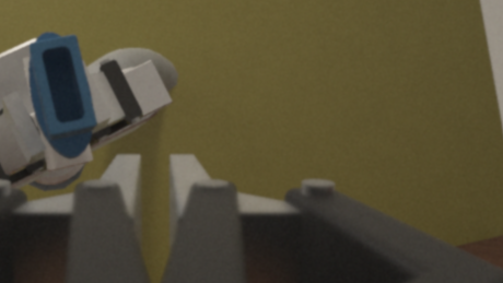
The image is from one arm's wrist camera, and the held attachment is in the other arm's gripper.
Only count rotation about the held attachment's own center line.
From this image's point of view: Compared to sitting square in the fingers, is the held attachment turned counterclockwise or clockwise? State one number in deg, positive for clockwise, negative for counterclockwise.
14
